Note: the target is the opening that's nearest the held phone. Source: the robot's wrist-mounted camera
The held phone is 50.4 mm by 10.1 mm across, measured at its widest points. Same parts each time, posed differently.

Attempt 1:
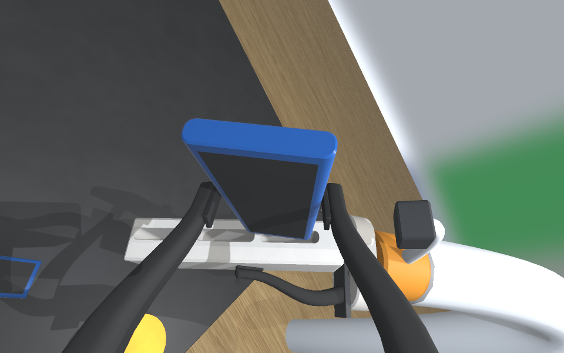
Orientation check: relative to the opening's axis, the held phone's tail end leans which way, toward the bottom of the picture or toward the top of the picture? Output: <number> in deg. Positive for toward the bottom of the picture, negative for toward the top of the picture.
+2
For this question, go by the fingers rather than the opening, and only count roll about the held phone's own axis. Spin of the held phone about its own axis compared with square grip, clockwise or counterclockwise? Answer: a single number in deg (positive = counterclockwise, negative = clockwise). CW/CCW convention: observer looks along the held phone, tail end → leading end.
-7
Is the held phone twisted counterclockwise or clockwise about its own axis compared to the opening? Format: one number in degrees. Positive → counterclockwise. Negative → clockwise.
-7

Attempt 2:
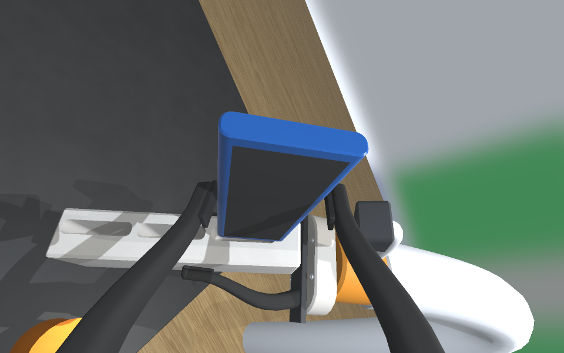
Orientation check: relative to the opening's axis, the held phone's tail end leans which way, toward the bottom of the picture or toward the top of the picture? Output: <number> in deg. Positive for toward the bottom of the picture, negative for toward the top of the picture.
0
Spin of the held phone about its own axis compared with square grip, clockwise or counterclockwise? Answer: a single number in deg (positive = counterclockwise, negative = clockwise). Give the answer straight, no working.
0
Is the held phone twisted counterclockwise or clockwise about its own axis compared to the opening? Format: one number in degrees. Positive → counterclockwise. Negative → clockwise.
0

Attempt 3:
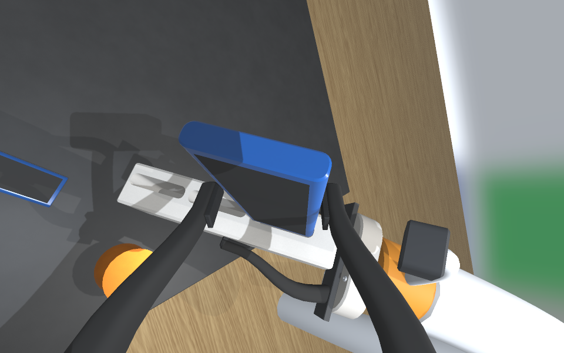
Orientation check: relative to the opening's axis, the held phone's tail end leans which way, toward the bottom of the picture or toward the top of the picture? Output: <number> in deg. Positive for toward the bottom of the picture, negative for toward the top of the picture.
0
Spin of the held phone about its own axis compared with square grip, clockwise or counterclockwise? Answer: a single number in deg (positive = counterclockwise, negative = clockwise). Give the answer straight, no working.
-16
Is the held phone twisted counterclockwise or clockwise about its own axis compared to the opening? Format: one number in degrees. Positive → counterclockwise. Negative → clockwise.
0

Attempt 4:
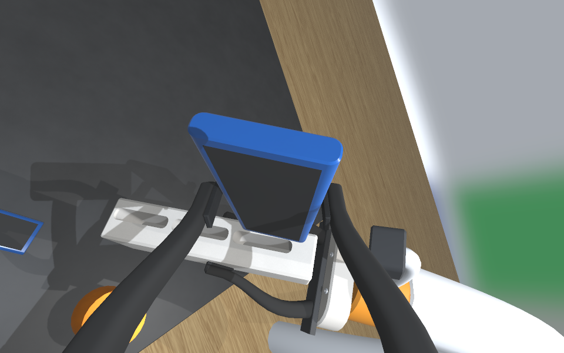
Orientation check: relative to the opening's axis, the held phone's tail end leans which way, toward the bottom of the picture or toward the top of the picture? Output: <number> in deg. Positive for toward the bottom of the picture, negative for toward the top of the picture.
+2
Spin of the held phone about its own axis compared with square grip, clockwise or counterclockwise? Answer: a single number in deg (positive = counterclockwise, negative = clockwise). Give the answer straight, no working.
-11
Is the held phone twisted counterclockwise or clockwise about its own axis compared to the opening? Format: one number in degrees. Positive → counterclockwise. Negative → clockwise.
-2

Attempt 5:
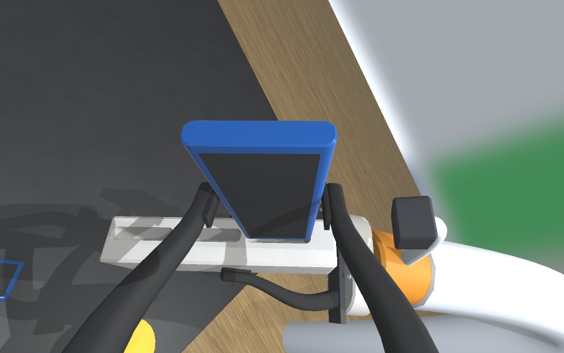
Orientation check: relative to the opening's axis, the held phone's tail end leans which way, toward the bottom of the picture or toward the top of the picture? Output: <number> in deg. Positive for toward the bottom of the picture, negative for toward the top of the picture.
0
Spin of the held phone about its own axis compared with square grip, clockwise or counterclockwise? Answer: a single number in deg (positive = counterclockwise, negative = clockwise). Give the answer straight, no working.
0
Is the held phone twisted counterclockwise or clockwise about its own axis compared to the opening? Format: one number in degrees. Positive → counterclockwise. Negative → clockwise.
0

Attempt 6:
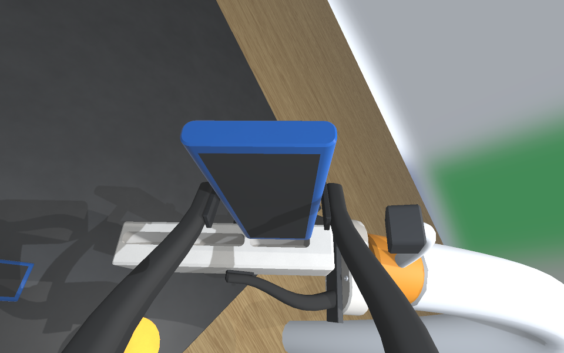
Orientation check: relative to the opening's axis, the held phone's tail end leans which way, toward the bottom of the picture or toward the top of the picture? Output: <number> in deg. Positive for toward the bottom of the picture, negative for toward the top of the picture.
0
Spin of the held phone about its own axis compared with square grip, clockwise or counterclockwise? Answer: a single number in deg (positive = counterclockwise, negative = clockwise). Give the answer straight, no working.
0
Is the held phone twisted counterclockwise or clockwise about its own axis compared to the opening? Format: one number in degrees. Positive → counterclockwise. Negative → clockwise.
0

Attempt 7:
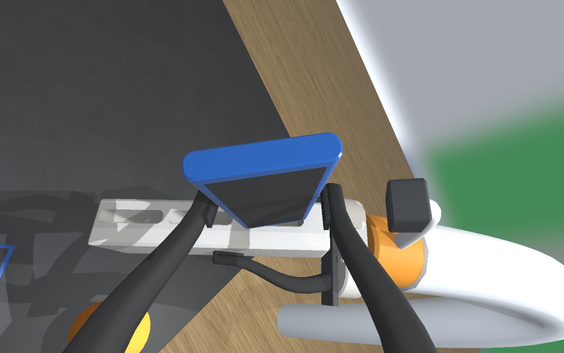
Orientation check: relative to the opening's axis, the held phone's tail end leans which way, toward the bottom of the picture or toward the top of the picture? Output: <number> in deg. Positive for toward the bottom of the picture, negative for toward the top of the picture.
+6
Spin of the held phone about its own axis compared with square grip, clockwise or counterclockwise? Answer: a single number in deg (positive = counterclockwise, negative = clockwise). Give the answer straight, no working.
+10
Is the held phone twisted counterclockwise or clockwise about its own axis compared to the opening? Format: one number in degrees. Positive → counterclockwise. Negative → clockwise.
+10

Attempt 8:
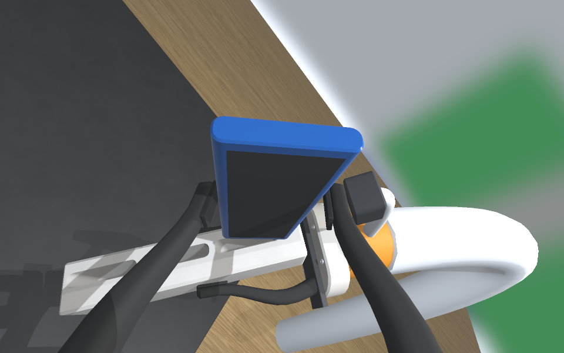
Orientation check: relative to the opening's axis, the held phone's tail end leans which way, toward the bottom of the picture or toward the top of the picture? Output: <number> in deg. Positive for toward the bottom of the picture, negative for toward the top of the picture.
0
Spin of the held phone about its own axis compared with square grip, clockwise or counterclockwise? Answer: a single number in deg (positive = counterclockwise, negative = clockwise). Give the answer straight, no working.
+3
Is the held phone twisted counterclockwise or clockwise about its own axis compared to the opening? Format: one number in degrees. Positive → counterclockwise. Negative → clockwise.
-12
